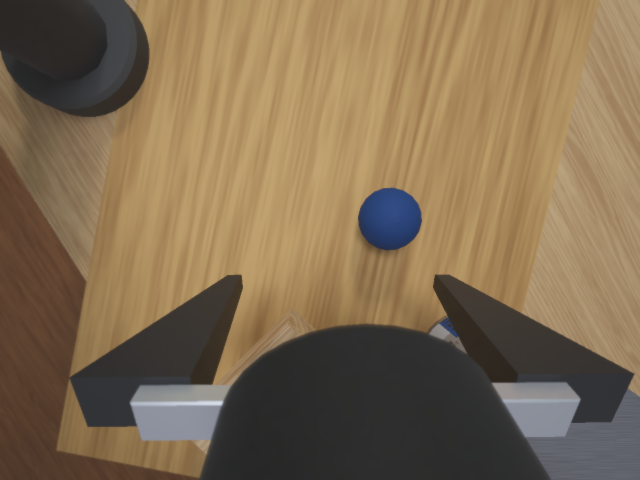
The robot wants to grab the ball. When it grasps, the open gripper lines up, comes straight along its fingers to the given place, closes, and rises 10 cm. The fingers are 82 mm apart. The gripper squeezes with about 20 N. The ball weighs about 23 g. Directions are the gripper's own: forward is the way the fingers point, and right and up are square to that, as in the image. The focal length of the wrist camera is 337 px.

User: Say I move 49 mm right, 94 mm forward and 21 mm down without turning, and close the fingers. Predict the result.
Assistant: It slips out as the fingers close.

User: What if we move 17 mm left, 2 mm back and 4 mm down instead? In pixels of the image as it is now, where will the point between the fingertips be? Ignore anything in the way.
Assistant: (299, 291)

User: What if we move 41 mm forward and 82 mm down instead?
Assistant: (331, 360)
